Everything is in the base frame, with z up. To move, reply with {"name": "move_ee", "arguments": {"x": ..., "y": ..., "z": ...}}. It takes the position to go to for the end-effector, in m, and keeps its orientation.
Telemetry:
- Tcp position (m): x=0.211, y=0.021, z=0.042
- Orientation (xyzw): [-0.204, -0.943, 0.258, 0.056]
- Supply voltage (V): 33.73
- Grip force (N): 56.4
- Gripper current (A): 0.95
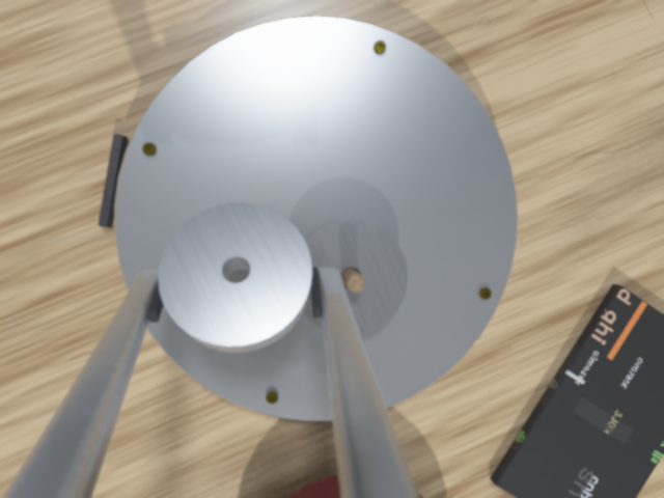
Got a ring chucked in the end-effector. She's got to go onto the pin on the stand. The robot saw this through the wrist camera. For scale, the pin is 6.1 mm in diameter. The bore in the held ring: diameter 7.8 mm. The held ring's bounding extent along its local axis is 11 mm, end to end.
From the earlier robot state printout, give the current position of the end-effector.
x=0.211, y=0.021, z=0.042
